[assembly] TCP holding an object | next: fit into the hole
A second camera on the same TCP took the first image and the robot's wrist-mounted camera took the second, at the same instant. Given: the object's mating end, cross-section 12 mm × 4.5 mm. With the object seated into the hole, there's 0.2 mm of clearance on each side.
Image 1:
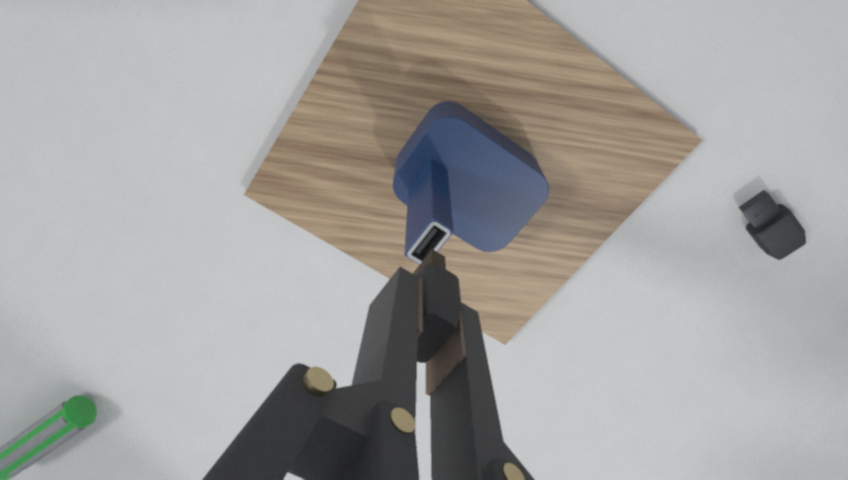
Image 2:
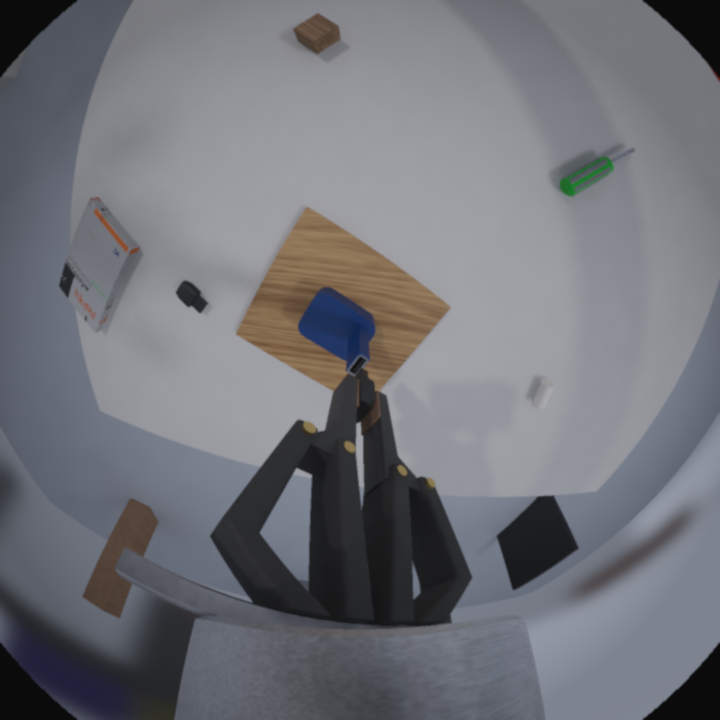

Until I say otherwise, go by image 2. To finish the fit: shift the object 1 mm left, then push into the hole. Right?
Yes. It's already straight, so go ahead.
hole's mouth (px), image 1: (428, 243)
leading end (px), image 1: (426, 267)
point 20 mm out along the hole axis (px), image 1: (429, 280)
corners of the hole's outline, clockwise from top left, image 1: (434, 224), (447, 232), (423, 262), (410, 254)
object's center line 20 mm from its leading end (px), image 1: (426, 310)
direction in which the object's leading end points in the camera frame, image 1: [0.00, -0.48, 0.88]
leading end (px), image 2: (358, 376)
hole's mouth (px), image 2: (357, 365)
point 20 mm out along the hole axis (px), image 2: (357, 383)
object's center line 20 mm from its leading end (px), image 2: (358, 398)
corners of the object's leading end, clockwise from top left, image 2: (361, 367), (368, 371), (356, 386), (349, 382)
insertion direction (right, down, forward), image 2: [0.00, -0.48, 0.88]
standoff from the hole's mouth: 13 mm
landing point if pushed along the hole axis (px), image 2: (358, 365)
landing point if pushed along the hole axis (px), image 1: (426, 244)
